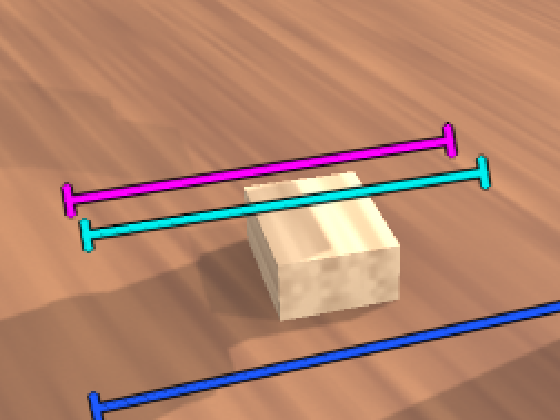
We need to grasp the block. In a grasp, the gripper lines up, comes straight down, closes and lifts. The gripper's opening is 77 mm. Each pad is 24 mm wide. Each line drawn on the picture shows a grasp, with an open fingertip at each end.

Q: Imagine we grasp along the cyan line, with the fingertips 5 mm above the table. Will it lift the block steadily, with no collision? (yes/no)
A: yes
